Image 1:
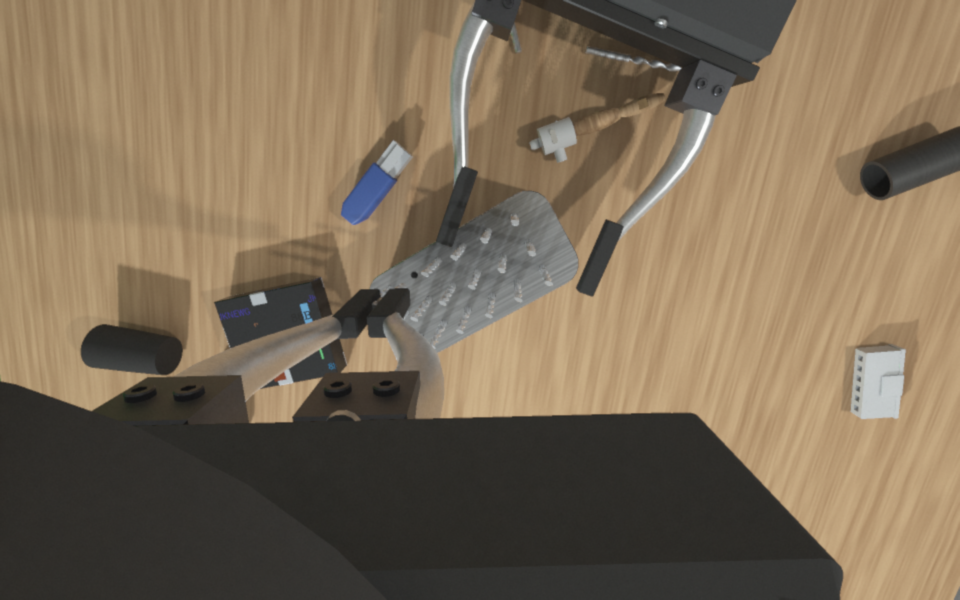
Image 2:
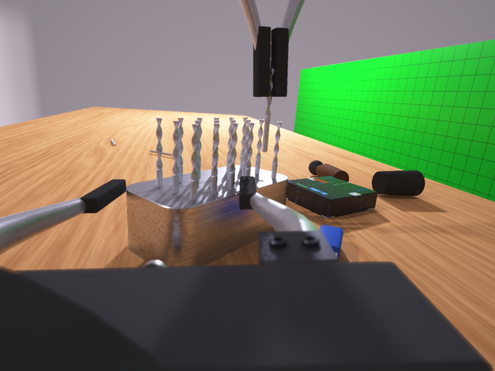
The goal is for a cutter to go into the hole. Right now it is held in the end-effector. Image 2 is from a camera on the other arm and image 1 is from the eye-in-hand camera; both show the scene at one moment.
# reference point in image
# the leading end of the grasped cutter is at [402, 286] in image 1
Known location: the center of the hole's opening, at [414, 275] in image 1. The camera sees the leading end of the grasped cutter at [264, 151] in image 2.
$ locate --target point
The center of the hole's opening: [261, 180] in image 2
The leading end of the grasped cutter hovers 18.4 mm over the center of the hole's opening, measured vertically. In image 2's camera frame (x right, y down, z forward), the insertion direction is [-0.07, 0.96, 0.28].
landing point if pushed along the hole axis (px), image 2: [262, 179]

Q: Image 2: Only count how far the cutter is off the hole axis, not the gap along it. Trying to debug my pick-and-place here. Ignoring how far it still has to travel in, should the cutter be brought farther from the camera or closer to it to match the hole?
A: Closer

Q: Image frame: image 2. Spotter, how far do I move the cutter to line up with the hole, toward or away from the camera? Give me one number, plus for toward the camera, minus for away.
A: +2.5 mm
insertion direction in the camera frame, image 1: [0.06, -0.23, 0.97]
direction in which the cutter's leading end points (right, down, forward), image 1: [0.03, -0.17, 0.98]
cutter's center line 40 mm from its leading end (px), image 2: [270, 85]

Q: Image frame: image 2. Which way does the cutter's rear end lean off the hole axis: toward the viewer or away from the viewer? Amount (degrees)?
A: toward, 4°

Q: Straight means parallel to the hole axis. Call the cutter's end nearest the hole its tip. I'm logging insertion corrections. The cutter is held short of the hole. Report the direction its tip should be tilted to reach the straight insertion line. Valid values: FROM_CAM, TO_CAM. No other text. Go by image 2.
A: TO_CAM
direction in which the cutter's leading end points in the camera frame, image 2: [-0.07, 0.94, 0.34]
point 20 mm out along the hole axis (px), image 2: [263, 149]
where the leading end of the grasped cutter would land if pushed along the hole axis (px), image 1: [411, 279]
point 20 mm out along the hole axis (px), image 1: [405, 282]

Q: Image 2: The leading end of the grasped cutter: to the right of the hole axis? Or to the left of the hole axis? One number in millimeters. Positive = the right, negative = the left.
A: 0.6

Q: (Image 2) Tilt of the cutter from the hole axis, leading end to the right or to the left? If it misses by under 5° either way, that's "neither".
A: neither
